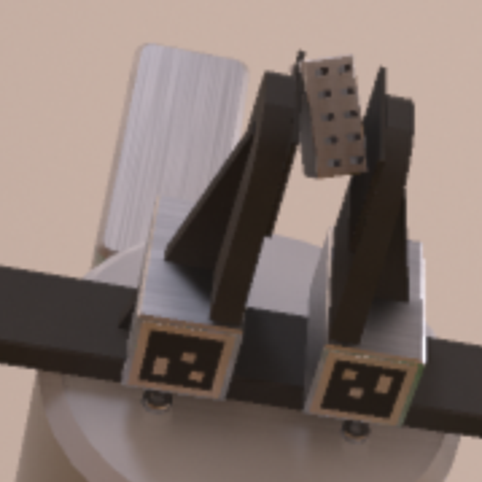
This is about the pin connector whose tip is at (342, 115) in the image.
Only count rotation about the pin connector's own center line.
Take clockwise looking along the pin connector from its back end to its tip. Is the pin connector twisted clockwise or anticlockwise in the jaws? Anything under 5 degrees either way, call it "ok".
clockwise
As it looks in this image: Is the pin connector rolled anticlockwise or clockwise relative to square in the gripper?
anticlockwise
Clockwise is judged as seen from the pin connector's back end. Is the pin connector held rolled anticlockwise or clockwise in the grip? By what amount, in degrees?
clockwise, 19 degrees
